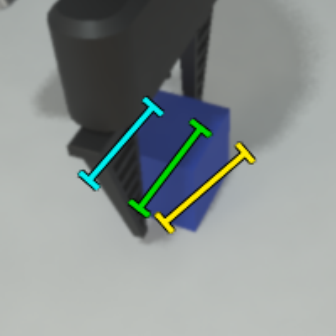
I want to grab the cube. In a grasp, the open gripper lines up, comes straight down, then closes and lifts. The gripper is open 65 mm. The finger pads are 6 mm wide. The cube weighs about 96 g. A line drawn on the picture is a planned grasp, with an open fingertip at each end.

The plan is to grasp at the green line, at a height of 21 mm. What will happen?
It's held firmly, and lifts cleanly.
